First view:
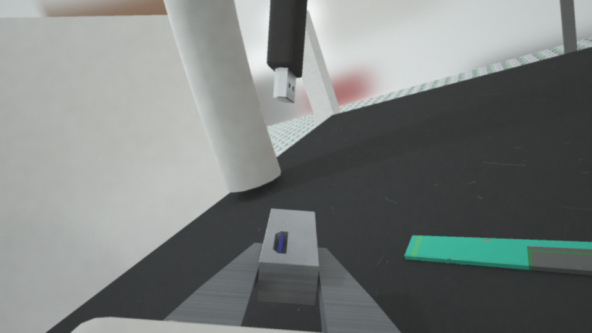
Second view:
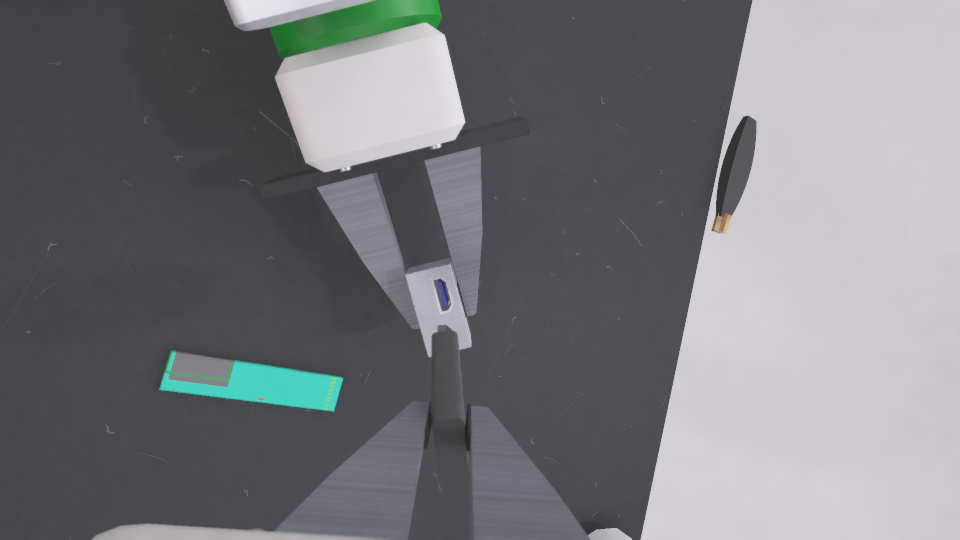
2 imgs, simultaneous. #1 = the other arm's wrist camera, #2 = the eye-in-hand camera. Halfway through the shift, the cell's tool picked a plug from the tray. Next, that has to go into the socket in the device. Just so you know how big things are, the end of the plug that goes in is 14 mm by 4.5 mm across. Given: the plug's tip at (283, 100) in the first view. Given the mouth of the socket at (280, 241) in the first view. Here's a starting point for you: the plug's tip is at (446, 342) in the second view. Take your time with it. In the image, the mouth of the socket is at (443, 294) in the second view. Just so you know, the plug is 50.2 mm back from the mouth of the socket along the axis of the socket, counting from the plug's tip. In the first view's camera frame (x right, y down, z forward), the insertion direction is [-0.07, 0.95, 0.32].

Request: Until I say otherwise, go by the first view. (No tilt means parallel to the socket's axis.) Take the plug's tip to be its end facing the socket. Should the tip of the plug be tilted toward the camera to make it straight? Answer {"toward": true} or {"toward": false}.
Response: {"toward": false}
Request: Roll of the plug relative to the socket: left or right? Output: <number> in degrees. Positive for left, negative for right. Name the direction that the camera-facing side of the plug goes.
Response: 10
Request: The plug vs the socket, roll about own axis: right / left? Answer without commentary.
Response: left
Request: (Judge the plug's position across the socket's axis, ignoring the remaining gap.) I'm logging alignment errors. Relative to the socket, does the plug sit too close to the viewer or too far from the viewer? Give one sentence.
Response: It sits too far from the viewer.
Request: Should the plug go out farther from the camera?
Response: No
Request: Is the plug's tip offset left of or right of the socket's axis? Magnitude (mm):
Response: 1.8 mm left
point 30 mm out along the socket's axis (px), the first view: (285, 163)
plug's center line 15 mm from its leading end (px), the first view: (286, 52)
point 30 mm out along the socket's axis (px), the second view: (439, 314)
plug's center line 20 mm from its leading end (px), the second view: (447, 379)
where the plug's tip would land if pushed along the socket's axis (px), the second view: (450, 303)
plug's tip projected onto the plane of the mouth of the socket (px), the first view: (276, 234)
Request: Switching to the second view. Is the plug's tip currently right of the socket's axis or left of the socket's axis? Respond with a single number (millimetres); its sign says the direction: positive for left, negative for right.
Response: -3.0
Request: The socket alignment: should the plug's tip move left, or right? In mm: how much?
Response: 3.0 mm left
